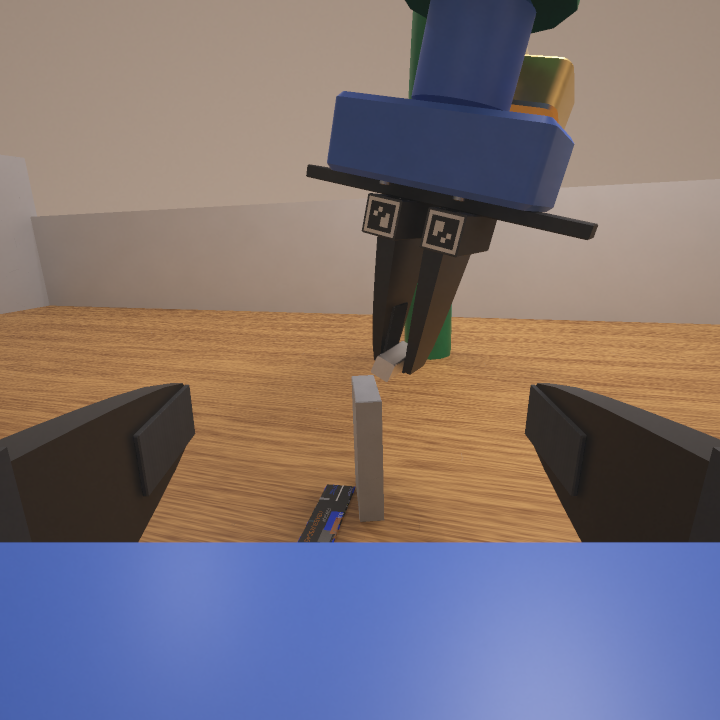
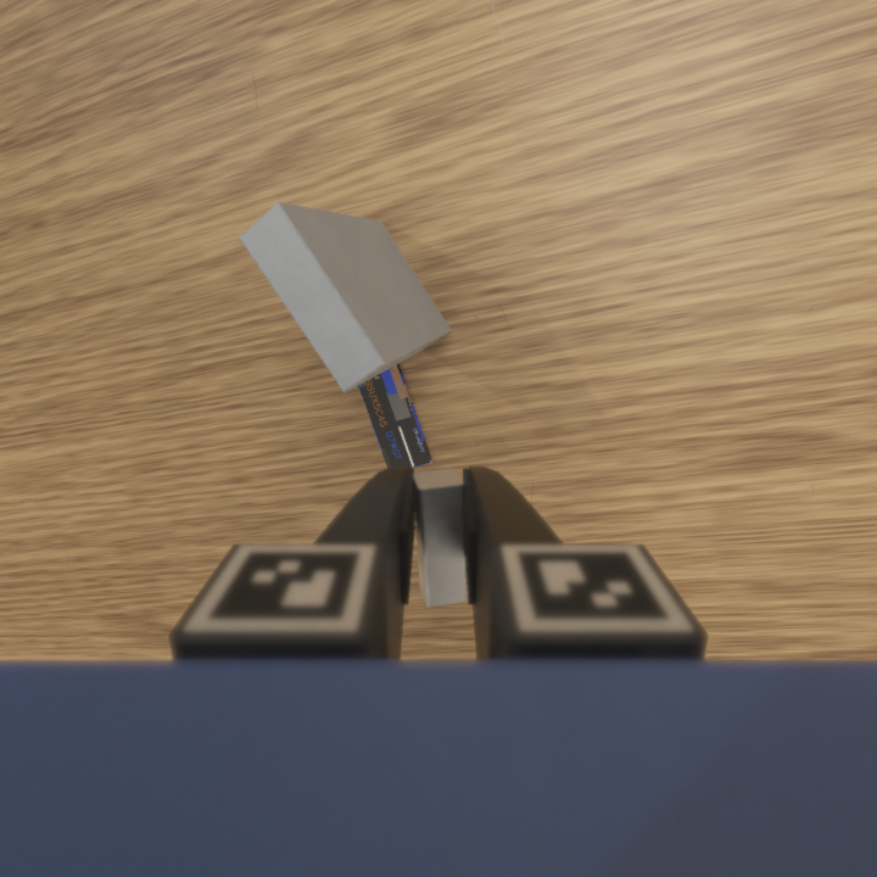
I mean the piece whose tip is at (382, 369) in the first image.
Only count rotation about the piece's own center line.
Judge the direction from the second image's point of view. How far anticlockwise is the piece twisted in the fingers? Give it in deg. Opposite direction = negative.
12

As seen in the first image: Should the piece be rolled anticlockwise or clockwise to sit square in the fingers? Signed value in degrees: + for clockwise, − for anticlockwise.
-12
